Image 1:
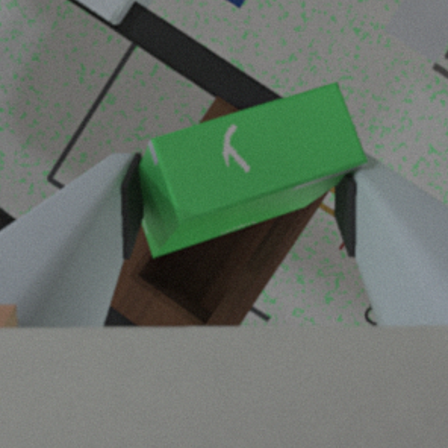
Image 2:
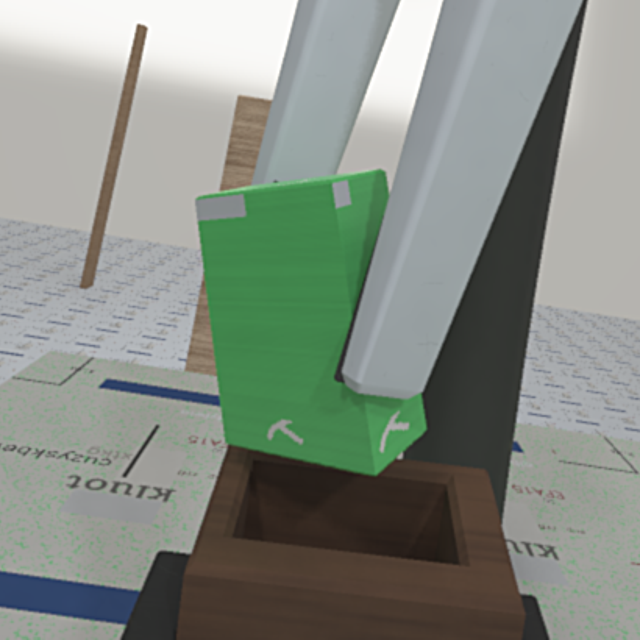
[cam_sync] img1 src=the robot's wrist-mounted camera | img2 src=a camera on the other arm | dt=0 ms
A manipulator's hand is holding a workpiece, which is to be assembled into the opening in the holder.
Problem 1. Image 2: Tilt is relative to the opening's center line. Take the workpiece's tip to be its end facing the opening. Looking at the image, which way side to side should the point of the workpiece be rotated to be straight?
Left
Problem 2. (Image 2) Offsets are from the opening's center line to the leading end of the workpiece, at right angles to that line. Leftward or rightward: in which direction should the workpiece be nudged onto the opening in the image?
Rightward
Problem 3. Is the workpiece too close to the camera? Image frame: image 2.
Yes.
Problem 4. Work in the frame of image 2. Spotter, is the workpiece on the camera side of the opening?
Yes
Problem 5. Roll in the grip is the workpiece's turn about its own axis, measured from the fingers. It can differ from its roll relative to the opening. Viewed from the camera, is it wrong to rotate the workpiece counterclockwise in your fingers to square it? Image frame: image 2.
Yes
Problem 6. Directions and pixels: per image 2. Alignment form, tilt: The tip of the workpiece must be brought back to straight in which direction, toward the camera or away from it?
The tip must be brought back 10° away from the camera.
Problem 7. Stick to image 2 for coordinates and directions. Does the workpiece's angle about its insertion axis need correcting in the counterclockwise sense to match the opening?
Yes.
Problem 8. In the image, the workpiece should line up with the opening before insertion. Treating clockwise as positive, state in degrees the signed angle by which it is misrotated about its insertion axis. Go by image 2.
+36°
